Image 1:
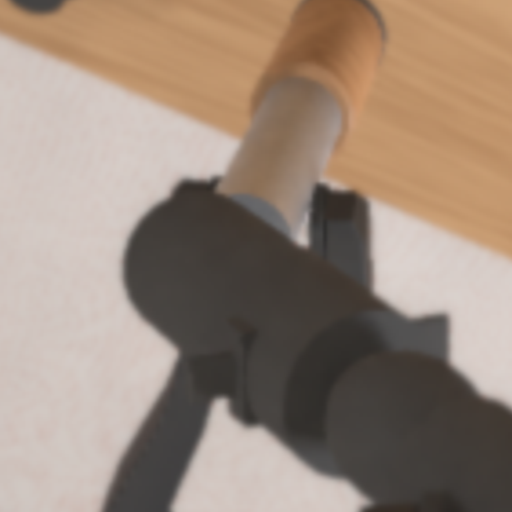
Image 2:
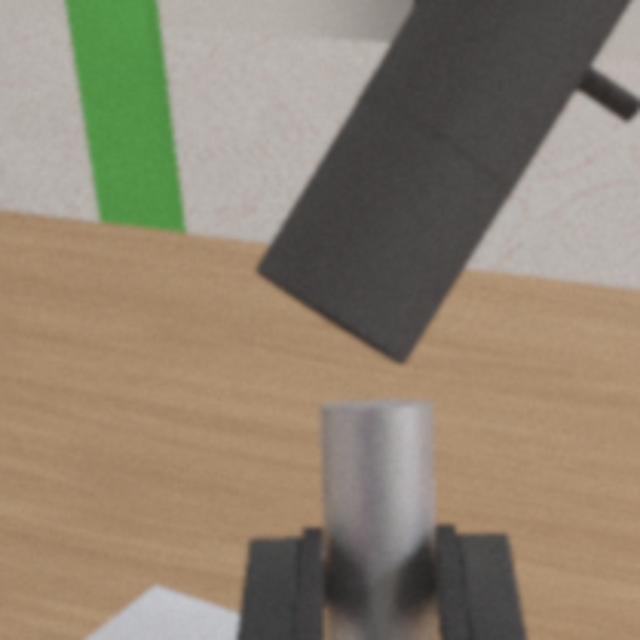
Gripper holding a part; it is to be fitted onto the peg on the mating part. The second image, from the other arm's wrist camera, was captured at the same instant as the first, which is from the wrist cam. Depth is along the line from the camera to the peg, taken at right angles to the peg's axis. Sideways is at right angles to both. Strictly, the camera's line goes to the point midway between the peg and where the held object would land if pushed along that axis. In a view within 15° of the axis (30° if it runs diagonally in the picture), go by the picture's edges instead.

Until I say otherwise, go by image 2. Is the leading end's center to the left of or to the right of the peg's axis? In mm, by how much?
Left, 3.6 mm
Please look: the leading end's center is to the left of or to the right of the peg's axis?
Left
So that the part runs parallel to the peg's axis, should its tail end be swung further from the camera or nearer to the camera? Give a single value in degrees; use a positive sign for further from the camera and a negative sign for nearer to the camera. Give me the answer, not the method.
-3
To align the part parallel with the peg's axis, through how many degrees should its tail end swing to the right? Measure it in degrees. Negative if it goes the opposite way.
-33
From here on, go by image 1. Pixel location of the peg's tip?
(245, 239)
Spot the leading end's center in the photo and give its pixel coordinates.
(193, 263)
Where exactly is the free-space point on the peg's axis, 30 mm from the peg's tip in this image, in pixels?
(184, 372)
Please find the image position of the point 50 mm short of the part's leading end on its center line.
(461, 472)
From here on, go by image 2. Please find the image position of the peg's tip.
(376, 404)
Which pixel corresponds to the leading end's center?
(328, 319)
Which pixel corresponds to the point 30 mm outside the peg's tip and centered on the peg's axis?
(367, 13)
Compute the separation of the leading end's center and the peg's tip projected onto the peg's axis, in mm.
6.8 mm
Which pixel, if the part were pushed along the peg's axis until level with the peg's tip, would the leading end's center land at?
(331, 405)
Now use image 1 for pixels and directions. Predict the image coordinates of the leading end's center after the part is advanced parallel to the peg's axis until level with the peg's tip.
(207, 237)
